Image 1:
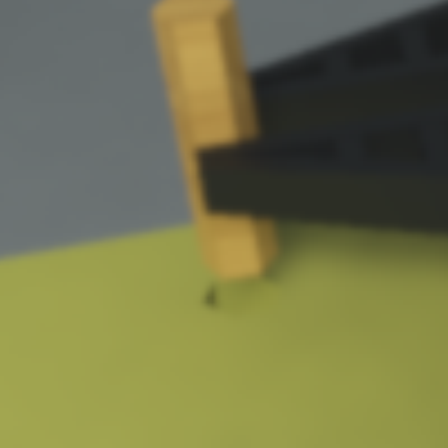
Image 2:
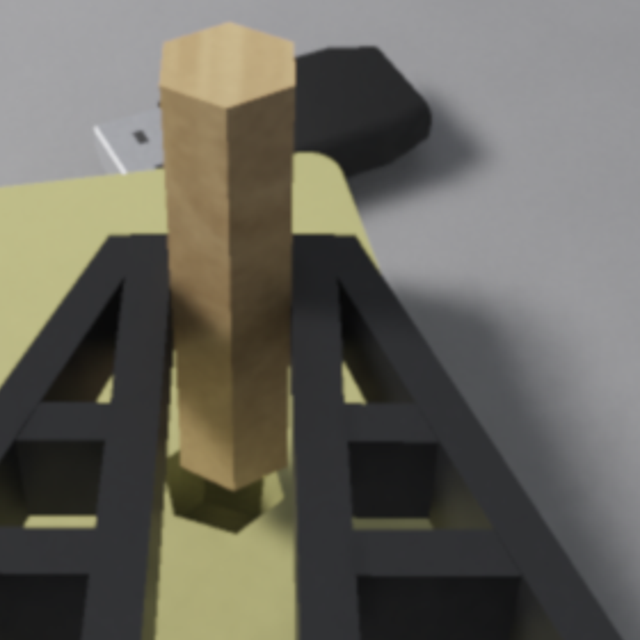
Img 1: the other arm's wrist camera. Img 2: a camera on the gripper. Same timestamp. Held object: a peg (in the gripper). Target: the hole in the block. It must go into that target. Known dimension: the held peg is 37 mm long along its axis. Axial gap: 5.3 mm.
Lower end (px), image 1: x=240, y=257
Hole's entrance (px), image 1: x=243, y=295
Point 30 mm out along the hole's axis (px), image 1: x=228, y=88
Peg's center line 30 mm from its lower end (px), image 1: x=202, y=56
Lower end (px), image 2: x=234, y=442
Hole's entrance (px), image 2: x=222, y=479
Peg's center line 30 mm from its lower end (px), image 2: x=229, y=149
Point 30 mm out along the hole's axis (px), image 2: x=244, y=233
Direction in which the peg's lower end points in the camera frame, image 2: [0.01, 0.76, 0.65]
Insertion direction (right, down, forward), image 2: [-0.06, 0.69, 0.72]
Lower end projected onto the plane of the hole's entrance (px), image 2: x=231, y=479
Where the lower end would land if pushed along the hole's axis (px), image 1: x=243, y=292
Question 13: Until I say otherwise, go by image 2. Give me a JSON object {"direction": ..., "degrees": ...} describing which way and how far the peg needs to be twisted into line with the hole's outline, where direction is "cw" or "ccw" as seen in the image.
{"direction": "ccw", "degrees": 14}
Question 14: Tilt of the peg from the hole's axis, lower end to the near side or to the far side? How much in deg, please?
Near side, 5°
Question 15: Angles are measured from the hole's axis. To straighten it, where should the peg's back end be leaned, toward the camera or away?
It should be leaned toward the camera.
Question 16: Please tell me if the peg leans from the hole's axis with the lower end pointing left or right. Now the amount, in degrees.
Right, 4°
